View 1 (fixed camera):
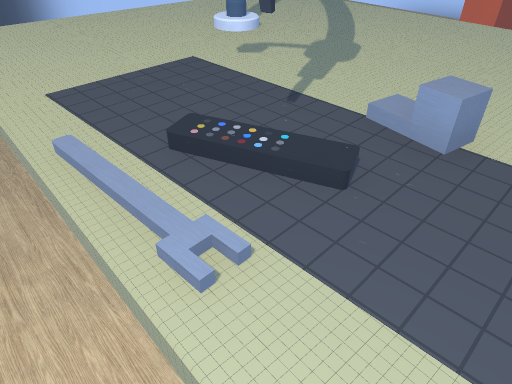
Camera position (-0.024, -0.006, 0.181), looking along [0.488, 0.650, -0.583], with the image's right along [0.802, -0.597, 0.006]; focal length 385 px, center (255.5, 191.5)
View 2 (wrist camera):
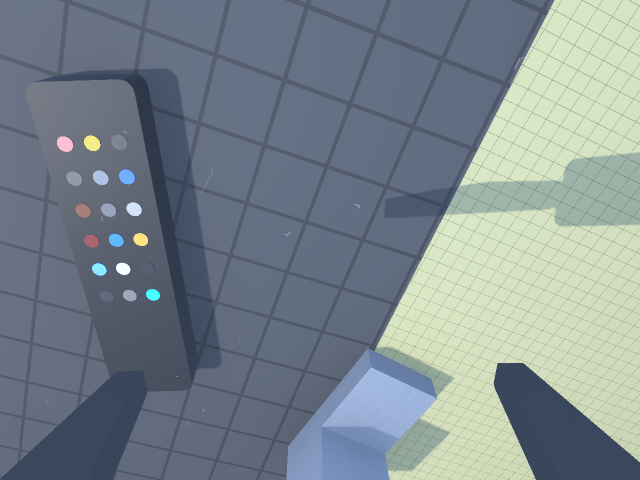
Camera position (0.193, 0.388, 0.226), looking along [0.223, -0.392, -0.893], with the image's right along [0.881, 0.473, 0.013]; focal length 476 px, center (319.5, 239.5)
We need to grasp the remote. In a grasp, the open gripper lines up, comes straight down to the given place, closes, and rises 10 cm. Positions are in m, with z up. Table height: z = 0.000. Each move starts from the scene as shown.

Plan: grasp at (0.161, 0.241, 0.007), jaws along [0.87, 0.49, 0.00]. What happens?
It's held firmly, and lifts cleanly.

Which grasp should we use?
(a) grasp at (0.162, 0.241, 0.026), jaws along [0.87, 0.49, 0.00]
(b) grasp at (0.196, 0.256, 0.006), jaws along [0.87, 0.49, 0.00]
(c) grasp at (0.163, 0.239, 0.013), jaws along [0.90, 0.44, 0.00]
(c)

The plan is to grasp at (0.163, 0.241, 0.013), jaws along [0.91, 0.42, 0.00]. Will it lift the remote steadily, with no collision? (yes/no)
yes

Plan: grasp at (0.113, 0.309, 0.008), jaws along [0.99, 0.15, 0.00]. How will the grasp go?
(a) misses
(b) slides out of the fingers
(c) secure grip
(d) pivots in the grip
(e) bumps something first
b

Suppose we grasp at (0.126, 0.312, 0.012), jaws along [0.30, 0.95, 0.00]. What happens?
It slips out as the fingers close.

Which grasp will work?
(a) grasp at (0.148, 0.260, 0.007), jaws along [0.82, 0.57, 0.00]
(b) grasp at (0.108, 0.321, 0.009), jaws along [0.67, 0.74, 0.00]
(a)

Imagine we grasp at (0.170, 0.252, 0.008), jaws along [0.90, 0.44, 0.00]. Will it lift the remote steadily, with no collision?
Yes.

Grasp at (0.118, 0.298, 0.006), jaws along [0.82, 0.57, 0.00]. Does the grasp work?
Yes
